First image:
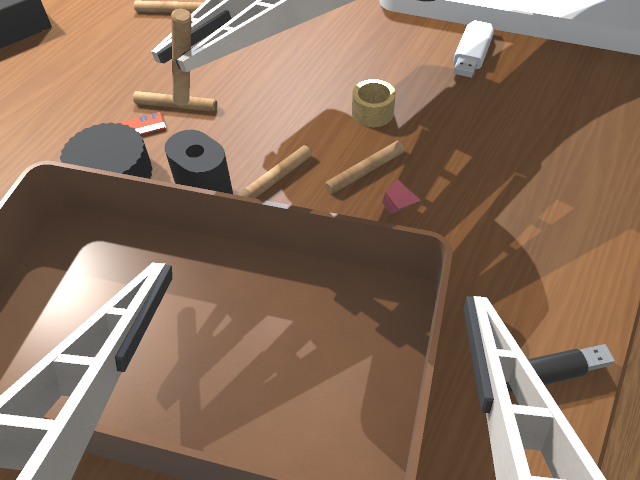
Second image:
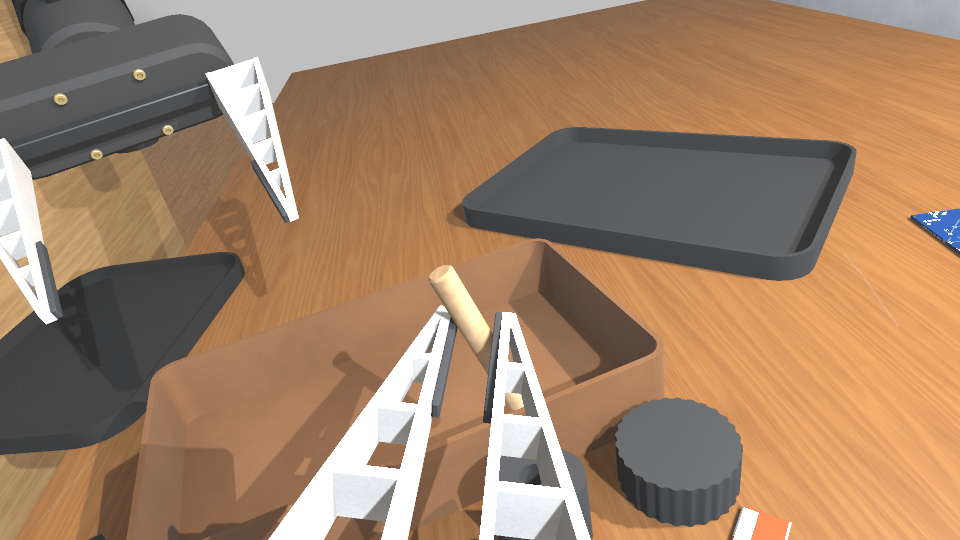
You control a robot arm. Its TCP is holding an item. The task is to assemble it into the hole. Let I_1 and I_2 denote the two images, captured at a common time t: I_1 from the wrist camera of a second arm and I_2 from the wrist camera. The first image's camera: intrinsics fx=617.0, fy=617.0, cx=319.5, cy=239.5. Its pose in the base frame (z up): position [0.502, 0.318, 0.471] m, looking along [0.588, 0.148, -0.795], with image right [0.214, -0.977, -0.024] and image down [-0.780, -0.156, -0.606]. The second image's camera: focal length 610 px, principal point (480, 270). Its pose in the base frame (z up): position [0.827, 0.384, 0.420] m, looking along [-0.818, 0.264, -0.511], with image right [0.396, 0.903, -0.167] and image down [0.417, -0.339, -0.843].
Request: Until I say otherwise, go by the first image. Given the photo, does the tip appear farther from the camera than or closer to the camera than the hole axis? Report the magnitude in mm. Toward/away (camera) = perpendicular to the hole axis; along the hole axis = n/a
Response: 0.3 mm closer

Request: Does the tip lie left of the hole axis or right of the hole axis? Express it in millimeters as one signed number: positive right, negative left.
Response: -0.4

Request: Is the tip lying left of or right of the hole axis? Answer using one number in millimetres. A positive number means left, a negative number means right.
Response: 0.4

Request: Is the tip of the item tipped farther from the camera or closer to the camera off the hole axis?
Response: Farther

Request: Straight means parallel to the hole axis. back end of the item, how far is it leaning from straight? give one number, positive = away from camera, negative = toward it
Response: -14.1°

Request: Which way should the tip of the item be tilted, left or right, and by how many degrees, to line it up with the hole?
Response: Right, 9.3 degrees

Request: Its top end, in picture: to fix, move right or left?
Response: left
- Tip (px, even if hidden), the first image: (180, 100)
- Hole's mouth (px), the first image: (194, 151)
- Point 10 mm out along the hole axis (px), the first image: (191, 135)
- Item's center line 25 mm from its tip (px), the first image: (181, 61)
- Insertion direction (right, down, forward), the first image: [0.02, 0.61, 0.79]
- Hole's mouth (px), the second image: (532, 475)
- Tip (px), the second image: (519, 402)
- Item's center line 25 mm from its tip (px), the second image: (482, 341)
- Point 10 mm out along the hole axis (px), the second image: (528, 454)
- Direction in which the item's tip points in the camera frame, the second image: [0.45, 0.77, 0.45]
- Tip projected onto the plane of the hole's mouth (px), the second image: (532, 473)
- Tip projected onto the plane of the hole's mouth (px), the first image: (194, 151)

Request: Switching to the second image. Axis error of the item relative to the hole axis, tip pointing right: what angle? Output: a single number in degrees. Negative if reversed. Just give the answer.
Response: 16.7

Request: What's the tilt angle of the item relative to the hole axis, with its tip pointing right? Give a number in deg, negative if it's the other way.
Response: 16.7
